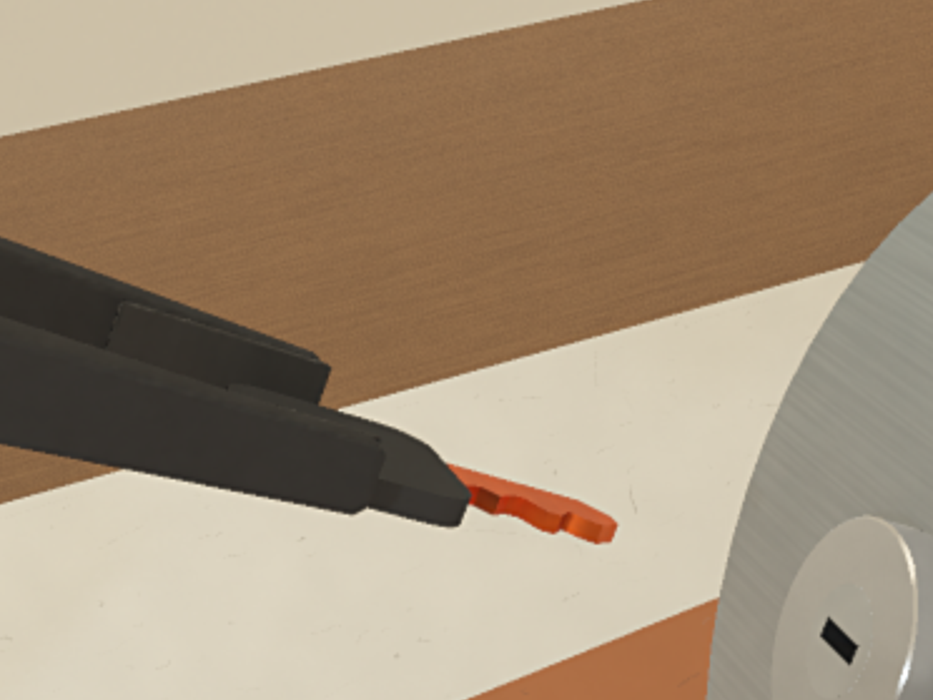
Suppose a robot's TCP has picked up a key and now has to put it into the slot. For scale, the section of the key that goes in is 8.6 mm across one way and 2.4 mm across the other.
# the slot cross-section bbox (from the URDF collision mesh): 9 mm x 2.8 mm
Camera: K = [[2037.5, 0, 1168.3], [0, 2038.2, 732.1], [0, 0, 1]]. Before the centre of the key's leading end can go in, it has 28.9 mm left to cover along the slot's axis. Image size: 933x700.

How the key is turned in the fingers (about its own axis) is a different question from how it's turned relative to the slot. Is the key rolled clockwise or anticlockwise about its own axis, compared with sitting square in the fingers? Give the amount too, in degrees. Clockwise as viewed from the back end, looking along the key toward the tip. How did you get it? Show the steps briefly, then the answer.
Across its tip, its midline runs from [607, 538] to [614, 520]
Square in the fingers, that would run from [607, 538] to [614, 520]
So it's rolled about 0°
=> 0 degrees

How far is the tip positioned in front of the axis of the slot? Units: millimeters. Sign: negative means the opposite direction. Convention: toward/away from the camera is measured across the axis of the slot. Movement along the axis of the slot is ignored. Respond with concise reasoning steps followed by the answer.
Tip at [610, 529], slot at [839, 641]
Gap along the axis ≈ 28.9 mm
Pushed straight in, it lands at [820, 583]
Its miss has a component of 31.9 px away from the viewer
Scale that way ≈ 4.17 px/mm
Offset = 31.9 / 4.17 = 7.6 mm
=> -7.6

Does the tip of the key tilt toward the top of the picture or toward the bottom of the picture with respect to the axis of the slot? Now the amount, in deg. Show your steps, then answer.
Tip at [610, 529]
20 mm back along its center line: [448, 484]
If it were straight, that would be at [445, 486]
The difference has a component of 2.7 px toward the top of the picture
At about 9.07 px/mm, that's 2.7 / 9.07 = 0.3 mm
Its back end leans asin(0.3 / 20) = 1° that way, so its tip points toward the bottom of the picture
=> down, 1 degree

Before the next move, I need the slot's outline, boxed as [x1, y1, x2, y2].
[819, 616, 859, 666]

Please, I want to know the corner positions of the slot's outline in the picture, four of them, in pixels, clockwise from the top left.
[828, 616], [859, 646], [850, 666], [819, 636]

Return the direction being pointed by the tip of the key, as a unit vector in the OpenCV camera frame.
[0.71, 0.18, 0.68]

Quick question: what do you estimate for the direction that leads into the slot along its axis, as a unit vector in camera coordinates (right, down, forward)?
[0.74, 0.17, 0.65]

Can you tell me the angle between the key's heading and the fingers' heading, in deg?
3 degrees
